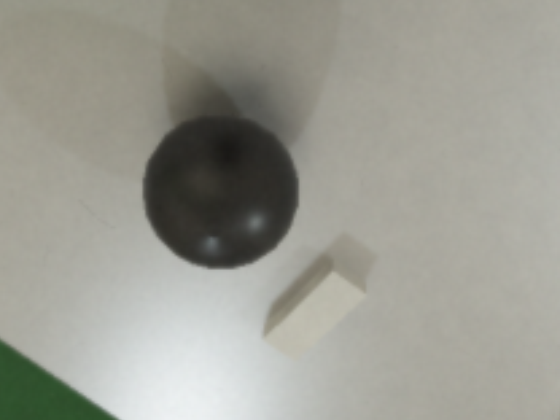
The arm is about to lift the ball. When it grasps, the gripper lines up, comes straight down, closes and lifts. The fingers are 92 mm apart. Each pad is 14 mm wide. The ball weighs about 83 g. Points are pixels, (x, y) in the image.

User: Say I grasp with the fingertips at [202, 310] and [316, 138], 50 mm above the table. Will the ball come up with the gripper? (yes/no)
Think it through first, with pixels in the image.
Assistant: Way in: clear.
The fingers overlap it by 12 mm from their tips.
They meet a corner or a slope.
That's too steep for friction to hold.
Answer: no
